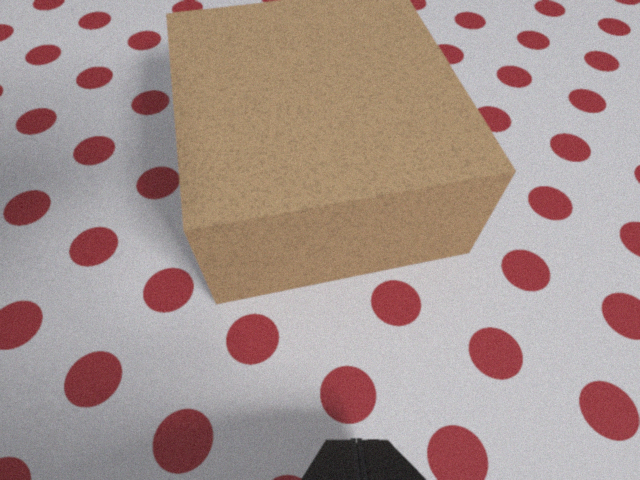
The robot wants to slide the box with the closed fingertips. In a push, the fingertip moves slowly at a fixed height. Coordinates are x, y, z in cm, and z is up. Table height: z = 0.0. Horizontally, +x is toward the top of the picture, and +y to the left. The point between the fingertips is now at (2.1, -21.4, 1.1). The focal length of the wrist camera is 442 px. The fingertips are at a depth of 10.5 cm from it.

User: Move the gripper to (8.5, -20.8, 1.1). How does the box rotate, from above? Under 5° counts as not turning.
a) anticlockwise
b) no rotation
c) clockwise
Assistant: b

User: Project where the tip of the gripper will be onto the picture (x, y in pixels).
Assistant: (325, 224)

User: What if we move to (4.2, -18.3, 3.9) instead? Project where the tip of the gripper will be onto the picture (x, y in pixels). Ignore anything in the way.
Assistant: (212, 313)
